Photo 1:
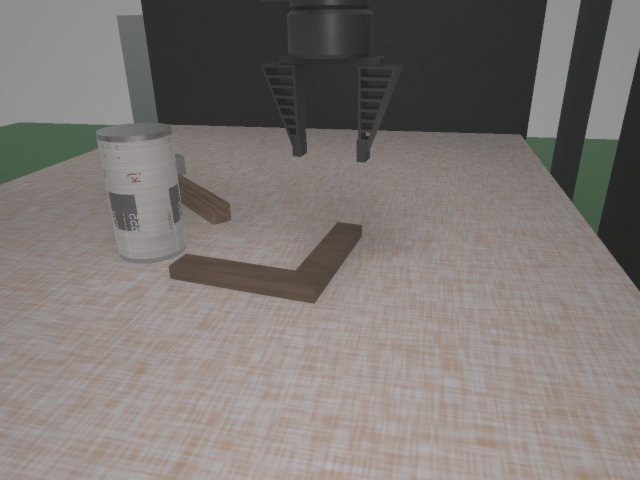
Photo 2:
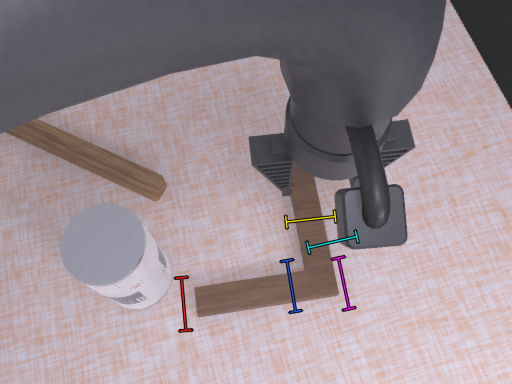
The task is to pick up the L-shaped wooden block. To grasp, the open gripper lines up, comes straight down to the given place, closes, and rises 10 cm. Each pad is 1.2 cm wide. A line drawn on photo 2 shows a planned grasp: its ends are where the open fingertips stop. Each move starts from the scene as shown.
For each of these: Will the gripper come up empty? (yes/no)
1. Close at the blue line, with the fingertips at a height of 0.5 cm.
no
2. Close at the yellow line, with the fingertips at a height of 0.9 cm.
no
